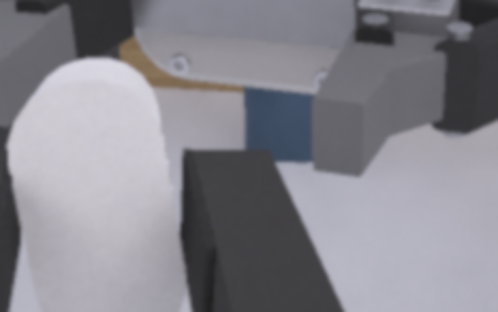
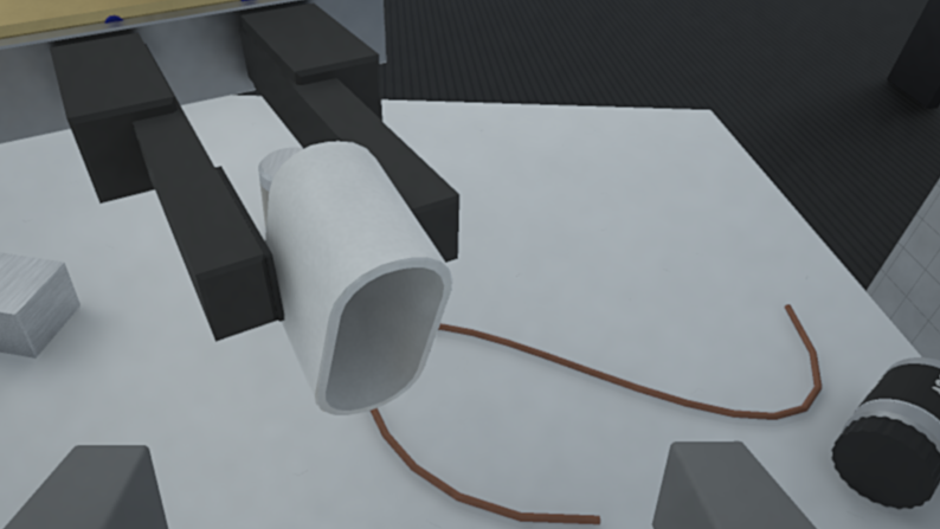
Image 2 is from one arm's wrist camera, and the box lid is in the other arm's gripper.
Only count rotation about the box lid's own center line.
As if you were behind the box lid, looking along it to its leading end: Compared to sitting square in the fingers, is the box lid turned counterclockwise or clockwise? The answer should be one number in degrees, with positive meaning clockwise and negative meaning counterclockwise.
-10.2
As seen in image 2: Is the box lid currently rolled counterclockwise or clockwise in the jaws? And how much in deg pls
10.2° clockwise
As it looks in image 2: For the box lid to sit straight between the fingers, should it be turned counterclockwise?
Yes
